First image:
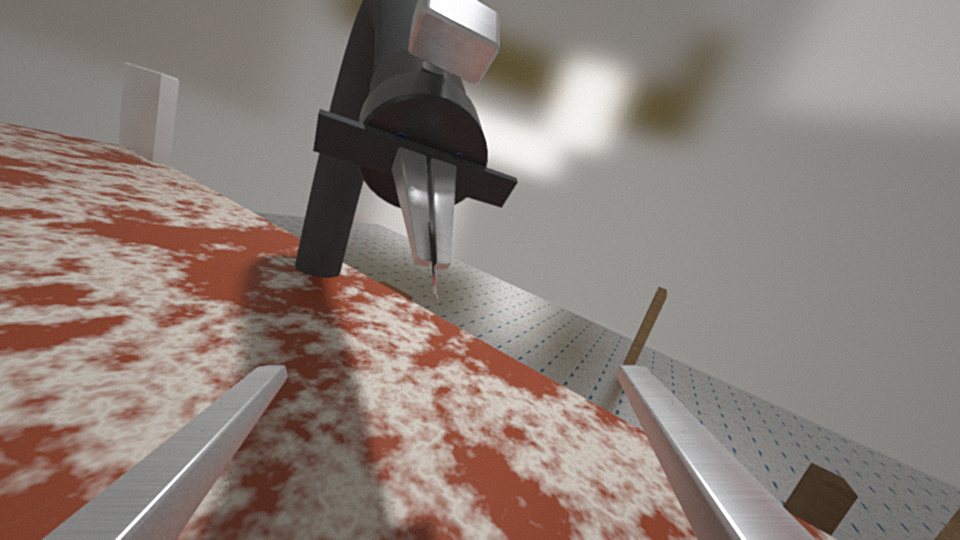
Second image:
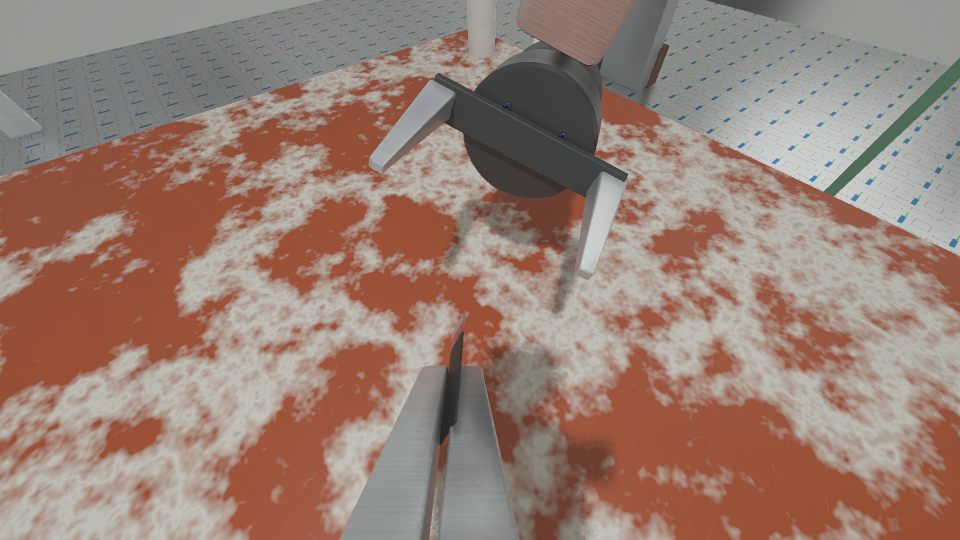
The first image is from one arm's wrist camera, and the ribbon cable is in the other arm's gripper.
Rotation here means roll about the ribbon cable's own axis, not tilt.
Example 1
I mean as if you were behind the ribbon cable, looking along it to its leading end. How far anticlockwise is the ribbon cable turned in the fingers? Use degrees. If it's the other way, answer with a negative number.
-27.4
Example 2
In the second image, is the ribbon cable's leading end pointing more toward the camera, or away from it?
away
